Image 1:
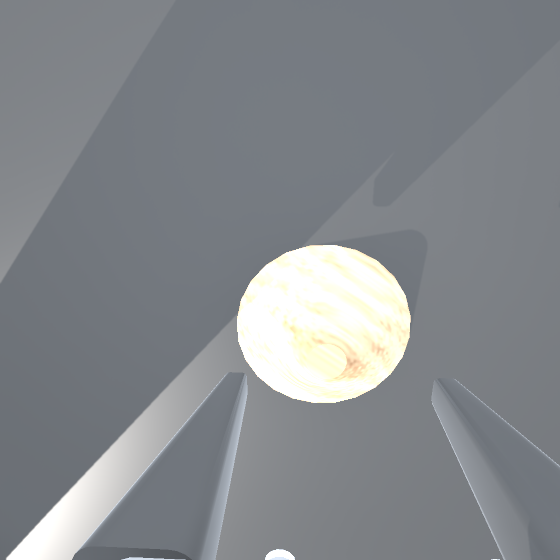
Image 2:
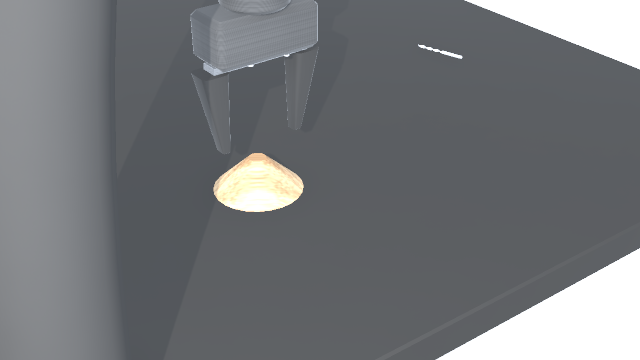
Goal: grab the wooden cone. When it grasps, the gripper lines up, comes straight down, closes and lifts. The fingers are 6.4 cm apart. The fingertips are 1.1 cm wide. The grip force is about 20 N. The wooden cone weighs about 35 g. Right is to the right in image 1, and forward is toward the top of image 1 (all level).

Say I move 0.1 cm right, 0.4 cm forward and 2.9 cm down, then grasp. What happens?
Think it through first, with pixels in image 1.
Open fingertips: (257, 337) and (413, 341)
Their height above the table: 1.7 cm
Way in: clear.
The fingers overlap it by 1.3 cm from their tips.
They meet a corner or a slope.
That's too steep for friction to hold.
Answer: It slips out of the fingers as they lift.

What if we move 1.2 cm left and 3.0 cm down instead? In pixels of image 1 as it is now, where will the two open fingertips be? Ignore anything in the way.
(227, 344) and (381, 348)
